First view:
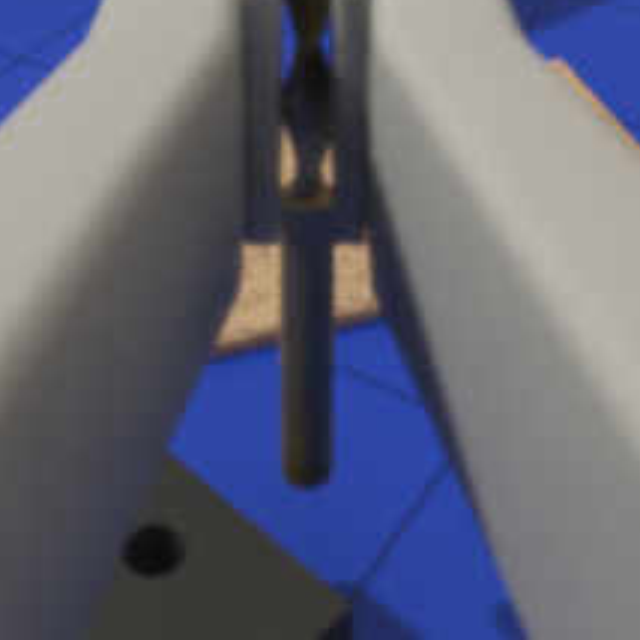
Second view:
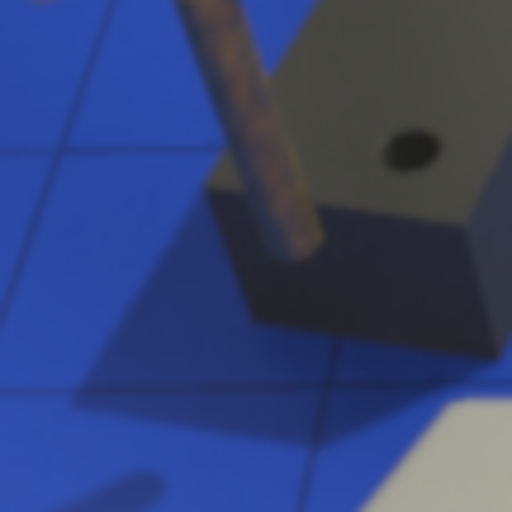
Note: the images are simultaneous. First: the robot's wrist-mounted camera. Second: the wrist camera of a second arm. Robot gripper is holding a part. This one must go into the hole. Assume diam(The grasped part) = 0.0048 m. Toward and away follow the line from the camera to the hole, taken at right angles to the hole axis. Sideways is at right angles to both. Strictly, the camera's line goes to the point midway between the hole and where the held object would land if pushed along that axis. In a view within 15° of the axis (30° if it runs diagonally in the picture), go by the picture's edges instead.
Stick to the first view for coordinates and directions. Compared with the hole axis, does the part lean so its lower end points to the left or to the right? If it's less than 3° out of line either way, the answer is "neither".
neither
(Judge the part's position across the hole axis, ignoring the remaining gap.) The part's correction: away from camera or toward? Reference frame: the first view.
Toward the camera.
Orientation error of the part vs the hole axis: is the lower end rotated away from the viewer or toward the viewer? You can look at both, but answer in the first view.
toward
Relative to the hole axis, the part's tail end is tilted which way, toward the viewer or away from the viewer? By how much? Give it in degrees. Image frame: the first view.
2° away
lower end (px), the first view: (307, 473)
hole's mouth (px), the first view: (155, 549)
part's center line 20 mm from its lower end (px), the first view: (307, 296)
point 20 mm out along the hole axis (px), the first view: (141, 374)
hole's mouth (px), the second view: (409, 149)
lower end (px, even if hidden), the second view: (294, 244)
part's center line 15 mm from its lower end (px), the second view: (251, 122)
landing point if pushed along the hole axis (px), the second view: (298, 255)
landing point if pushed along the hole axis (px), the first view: (307, 484)
